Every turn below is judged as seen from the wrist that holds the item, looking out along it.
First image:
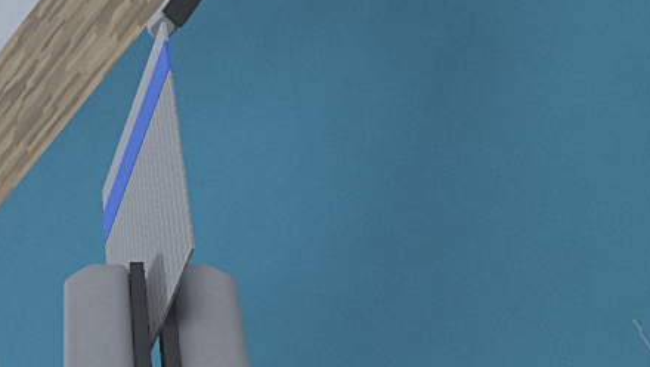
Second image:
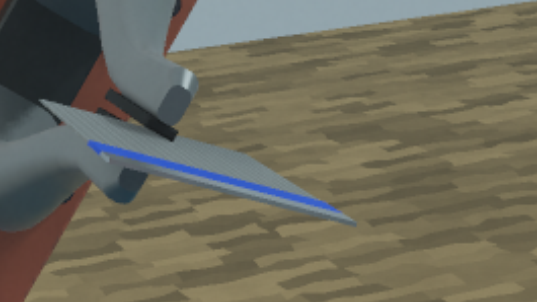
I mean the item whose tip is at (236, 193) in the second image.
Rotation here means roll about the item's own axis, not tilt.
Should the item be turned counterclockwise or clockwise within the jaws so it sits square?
Counterclockwise

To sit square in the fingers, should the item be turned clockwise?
No

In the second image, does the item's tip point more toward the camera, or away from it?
Toward
